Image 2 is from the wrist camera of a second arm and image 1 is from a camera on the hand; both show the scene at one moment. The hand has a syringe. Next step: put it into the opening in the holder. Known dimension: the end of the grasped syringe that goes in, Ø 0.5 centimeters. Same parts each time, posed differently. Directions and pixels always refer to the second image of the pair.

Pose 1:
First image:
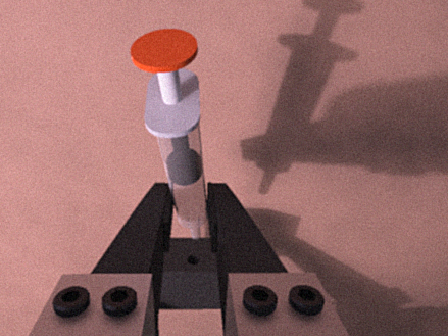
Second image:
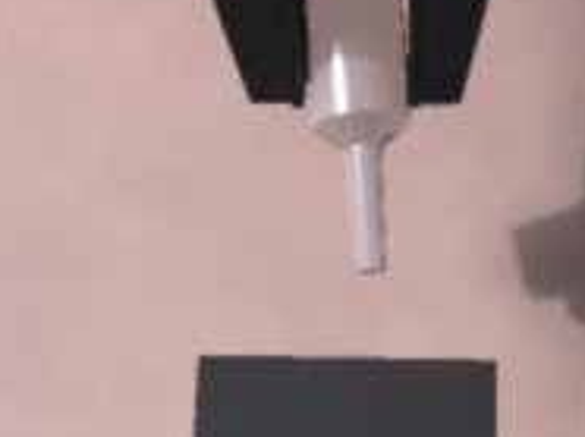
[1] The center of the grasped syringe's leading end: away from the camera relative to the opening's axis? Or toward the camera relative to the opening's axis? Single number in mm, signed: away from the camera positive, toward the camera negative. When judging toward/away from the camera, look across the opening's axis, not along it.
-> 2.7
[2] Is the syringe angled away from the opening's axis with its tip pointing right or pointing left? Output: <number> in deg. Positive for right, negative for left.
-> 6.1
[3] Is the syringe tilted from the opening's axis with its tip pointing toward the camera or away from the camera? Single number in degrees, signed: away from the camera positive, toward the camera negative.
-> 12.2
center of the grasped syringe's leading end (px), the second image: [371, 271]
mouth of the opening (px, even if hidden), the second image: [357, 372]

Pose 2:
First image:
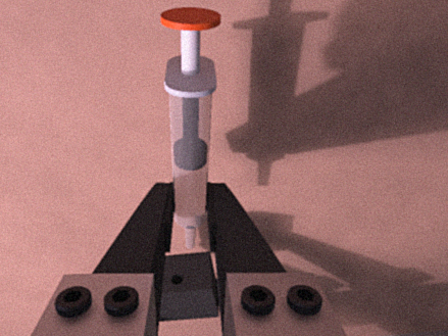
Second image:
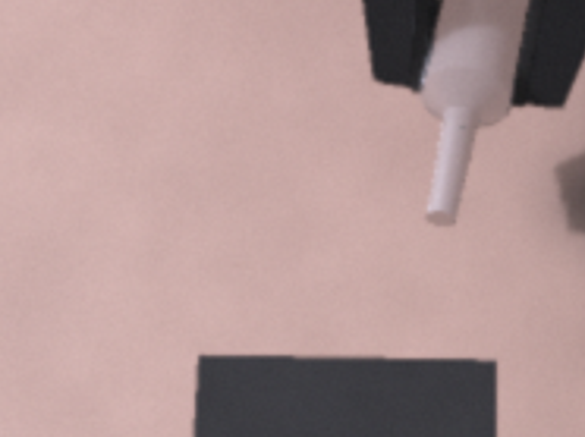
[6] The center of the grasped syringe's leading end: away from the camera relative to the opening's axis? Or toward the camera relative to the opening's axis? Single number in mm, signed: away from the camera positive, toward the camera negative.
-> 4.2
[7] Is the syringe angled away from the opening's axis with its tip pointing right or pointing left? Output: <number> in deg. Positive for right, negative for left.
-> -9.3
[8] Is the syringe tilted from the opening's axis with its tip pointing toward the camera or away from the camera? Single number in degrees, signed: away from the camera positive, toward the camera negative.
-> -6.1
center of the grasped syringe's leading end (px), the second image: [441, 219]
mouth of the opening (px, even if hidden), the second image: [357, 372]

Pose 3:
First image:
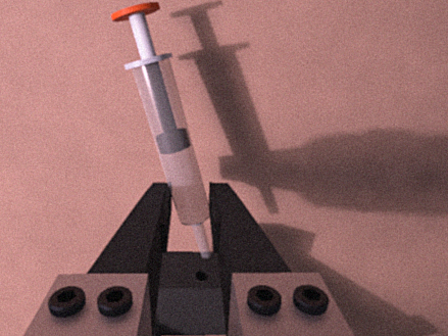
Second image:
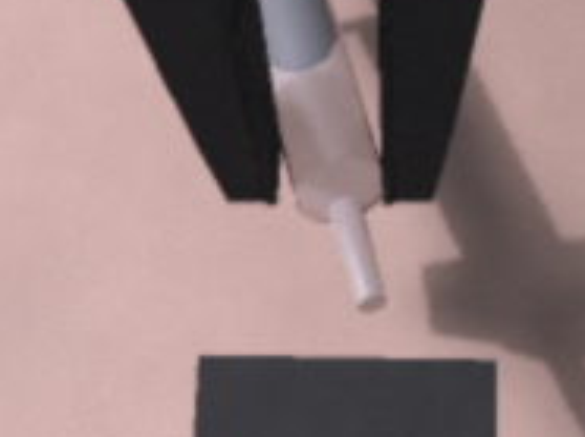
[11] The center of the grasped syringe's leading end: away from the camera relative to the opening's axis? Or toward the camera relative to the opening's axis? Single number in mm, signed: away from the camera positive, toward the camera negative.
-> 2.4
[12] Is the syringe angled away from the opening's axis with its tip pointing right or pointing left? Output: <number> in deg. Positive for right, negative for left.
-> 14.8
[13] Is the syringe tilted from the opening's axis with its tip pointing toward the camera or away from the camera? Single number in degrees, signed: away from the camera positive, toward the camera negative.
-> -14.6
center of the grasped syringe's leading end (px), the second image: [372, 304]
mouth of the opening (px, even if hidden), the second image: [357, 372]
